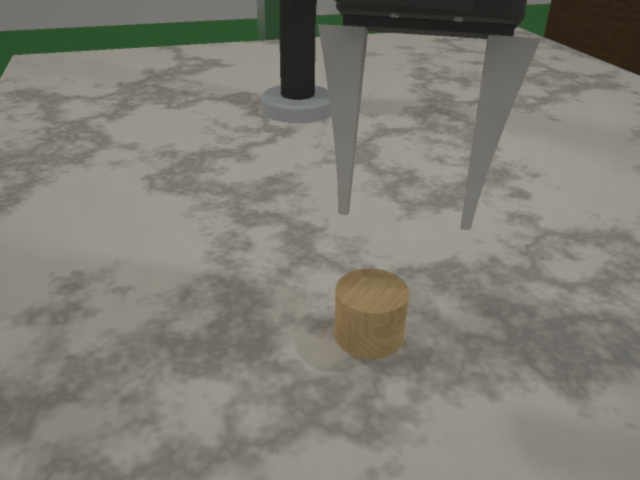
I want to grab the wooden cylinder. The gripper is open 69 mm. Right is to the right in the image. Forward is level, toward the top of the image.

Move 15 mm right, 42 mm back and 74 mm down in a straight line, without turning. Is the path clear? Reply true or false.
false
